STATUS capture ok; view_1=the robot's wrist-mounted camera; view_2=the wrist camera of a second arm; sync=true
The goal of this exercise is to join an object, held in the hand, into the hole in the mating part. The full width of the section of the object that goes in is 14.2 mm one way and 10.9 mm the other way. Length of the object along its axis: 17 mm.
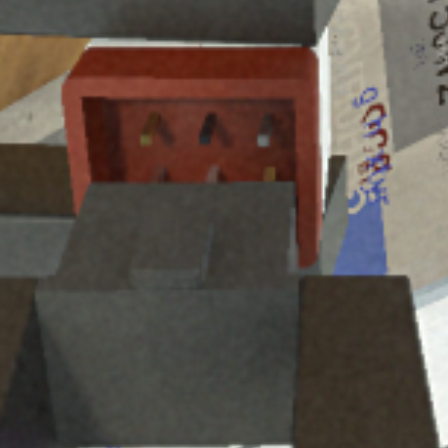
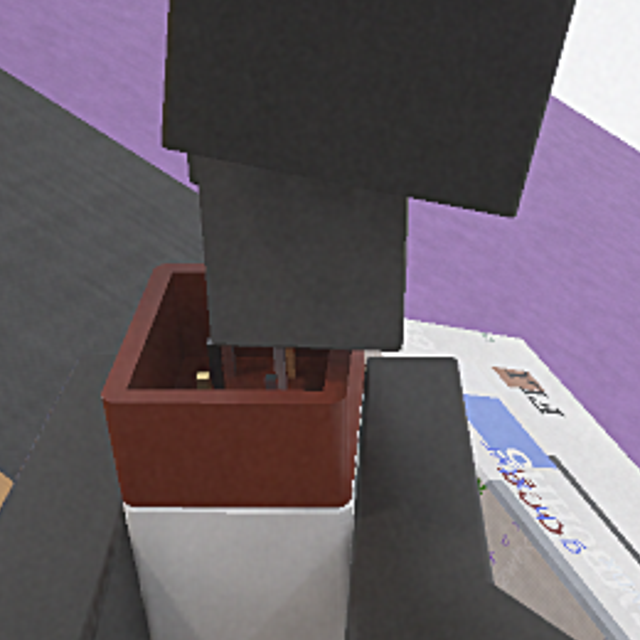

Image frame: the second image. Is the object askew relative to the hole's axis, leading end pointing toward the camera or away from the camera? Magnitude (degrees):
1.4° toward

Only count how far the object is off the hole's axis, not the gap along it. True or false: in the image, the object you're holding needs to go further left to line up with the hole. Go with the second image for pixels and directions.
True

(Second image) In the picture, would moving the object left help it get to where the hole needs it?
Yes

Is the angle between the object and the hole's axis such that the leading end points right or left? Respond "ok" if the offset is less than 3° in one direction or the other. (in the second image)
ok

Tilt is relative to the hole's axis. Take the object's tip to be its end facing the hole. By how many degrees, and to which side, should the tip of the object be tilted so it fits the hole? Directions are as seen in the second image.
2.2° to the right

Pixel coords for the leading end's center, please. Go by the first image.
[197, 251]

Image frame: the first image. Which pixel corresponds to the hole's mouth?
[193, 176]

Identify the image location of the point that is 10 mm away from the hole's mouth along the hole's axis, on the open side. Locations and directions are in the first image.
[175, 233]

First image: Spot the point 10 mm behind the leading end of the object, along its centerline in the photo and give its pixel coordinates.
[184, 319]

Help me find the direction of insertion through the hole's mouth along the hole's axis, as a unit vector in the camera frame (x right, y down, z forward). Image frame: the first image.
[-0.01, -0.53, 0.85]

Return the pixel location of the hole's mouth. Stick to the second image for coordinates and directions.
[242, 326]

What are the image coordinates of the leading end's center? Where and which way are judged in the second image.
[317, 295]

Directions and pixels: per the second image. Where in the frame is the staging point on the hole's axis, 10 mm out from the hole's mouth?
[225, 175]

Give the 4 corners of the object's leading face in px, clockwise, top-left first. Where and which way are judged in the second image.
[244, 244], [407, 250], [402, 354], [211, 348]

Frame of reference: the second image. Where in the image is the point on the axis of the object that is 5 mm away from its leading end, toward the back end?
[315, 219]

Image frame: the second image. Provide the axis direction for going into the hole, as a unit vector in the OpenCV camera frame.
[-0.01, 0.79, 0.61]

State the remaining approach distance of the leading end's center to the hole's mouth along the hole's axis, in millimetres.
2.1 mm

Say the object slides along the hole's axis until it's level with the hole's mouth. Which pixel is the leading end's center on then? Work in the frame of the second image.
[319, 325]

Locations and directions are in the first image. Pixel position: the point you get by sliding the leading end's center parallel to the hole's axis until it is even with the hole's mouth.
[201, 239]
